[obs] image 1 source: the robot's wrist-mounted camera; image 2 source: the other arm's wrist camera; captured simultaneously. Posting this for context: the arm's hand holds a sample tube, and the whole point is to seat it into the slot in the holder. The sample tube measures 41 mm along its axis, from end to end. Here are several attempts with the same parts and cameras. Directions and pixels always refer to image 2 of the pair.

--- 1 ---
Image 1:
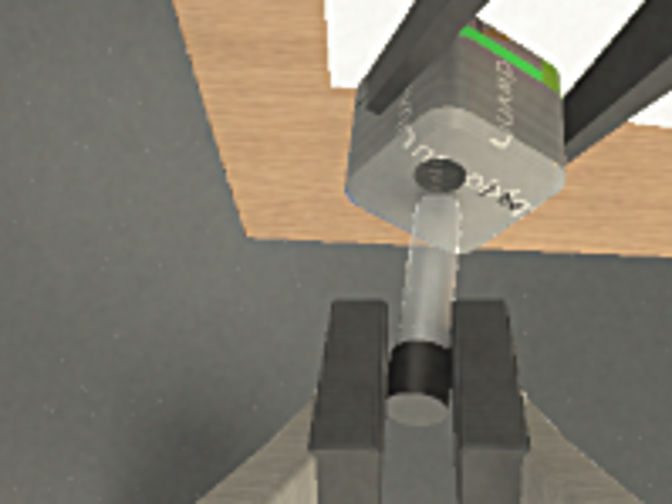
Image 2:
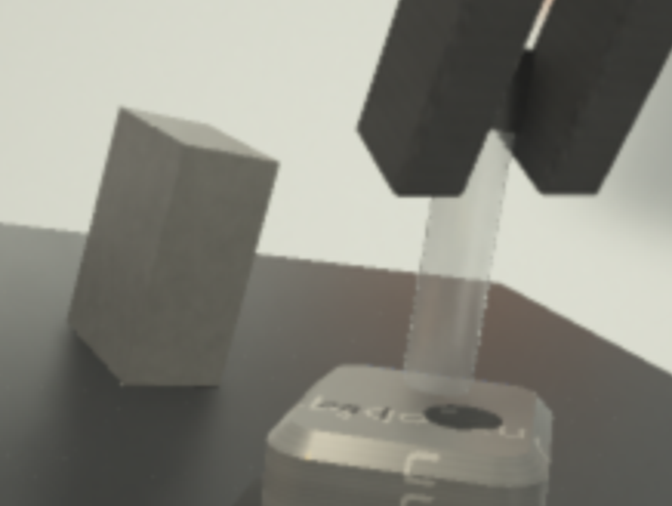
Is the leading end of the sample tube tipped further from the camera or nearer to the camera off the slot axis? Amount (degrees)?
1° nearer
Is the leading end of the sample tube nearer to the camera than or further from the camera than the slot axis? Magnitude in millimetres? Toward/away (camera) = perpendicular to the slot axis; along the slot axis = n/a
5.5 mm further

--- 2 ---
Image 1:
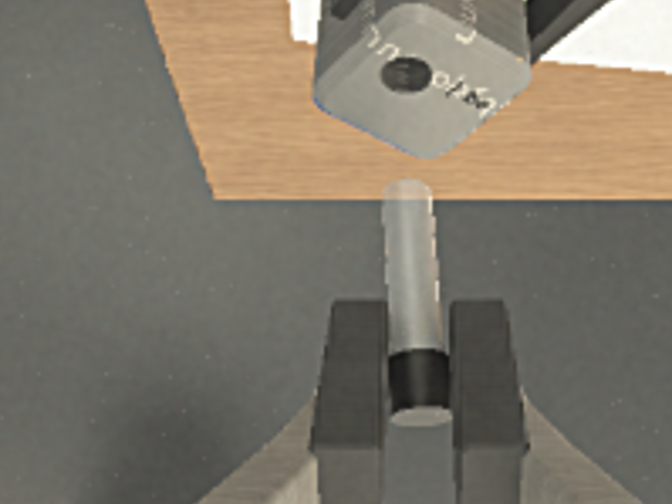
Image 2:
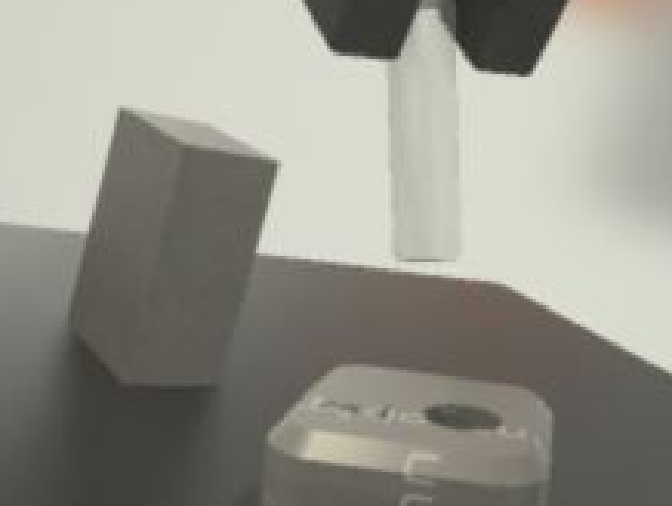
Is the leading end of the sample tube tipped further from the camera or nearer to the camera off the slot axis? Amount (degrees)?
6° nearer
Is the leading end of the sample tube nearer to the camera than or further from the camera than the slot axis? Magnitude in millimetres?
9.6 mm further

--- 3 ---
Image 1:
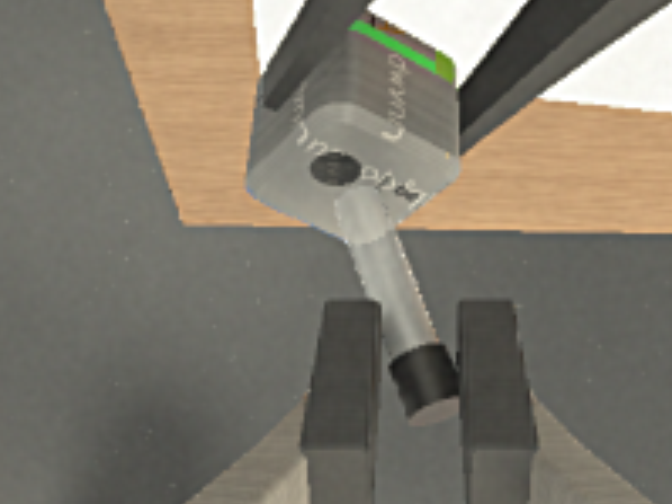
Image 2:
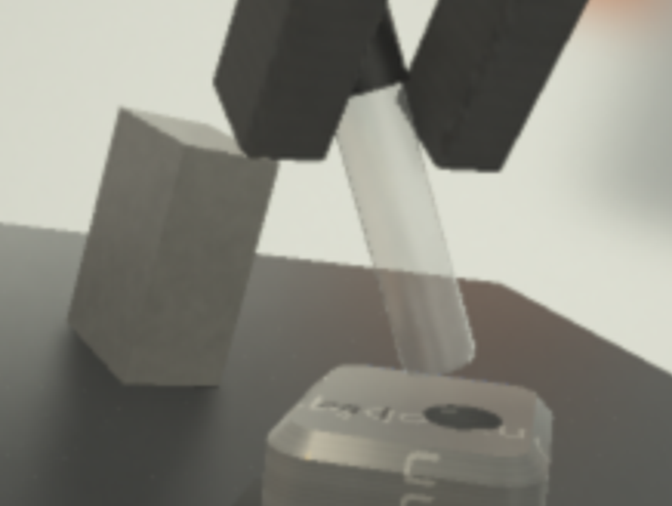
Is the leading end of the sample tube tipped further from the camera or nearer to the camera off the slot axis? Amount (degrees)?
5° further
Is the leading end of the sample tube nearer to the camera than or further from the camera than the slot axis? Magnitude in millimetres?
2.2 mm nearer

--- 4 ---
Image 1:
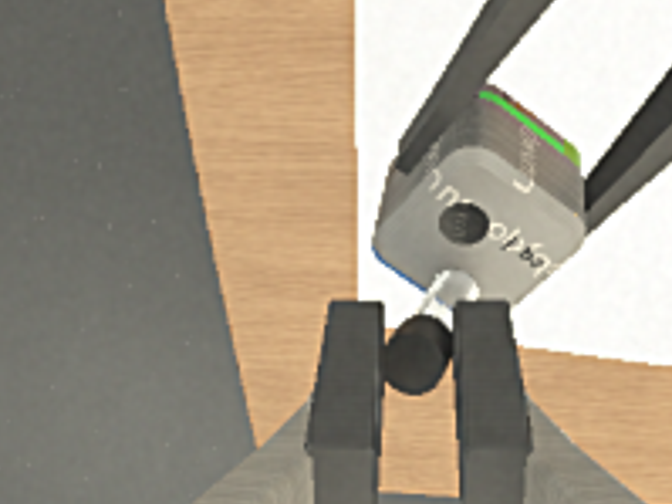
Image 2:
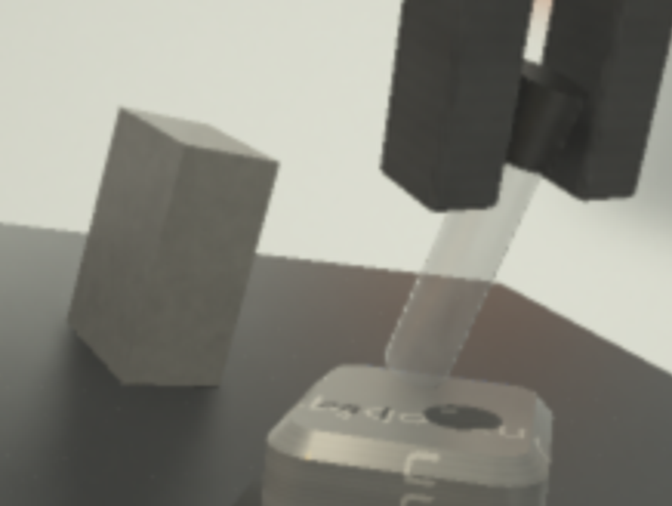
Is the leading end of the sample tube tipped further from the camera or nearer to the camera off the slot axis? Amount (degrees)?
15° further
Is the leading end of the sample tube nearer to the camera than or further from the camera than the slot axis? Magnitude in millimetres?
12.0 mm further

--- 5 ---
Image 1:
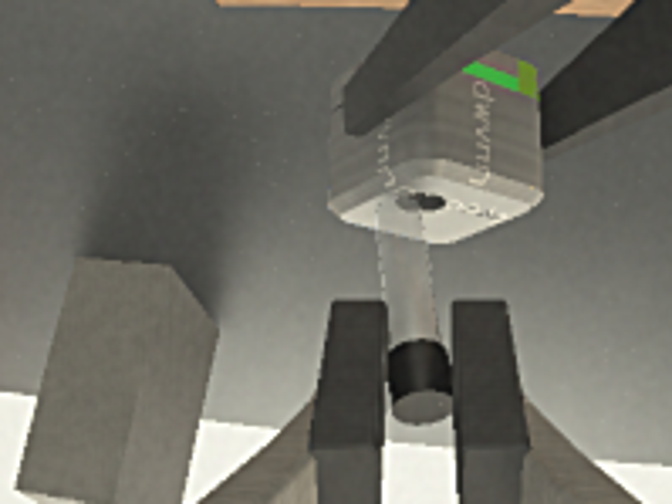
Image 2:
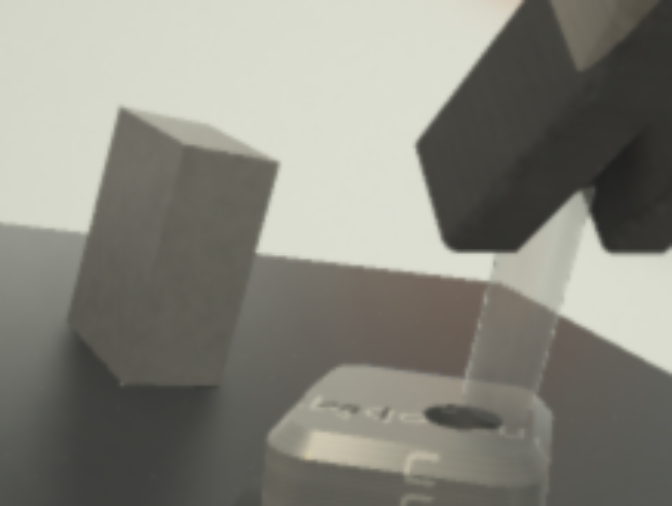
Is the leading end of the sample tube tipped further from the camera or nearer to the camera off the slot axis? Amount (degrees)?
21° further
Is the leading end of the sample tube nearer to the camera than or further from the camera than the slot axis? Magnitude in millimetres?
2.0 mm further
